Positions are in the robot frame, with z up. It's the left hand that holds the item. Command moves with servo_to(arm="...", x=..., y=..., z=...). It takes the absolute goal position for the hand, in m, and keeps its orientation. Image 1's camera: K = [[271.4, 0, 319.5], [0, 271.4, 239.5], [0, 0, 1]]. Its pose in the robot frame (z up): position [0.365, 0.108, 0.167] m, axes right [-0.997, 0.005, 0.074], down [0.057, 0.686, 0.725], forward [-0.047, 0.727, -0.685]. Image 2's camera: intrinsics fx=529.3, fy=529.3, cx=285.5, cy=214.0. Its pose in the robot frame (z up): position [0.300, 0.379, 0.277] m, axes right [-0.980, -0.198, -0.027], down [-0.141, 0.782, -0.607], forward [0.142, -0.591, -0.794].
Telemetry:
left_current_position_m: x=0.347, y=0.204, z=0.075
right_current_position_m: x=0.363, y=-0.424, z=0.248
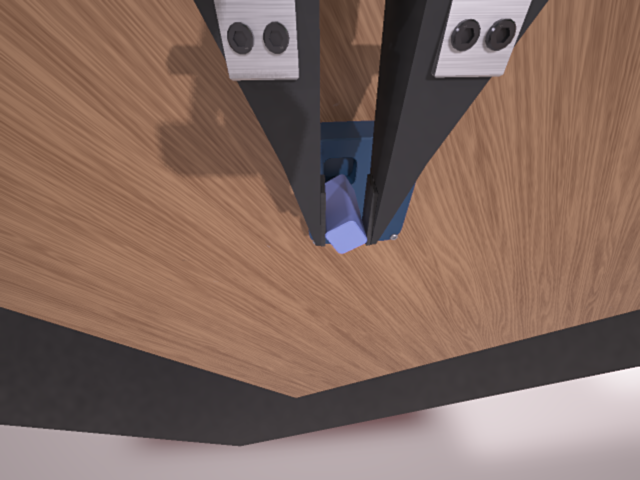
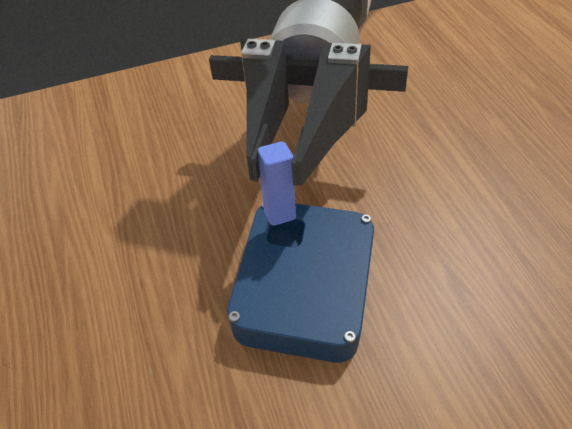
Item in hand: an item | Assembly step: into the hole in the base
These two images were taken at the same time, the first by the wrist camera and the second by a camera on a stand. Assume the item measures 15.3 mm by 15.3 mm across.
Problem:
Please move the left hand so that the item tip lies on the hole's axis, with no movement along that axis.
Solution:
servo_to(arm="left", x=0.344, y=0.204, z=0.075)

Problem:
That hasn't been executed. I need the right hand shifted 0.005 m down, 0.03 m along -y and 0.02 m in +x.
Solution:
servo_to(arm="right", x=0.383, y=-0.454, z=0.243)
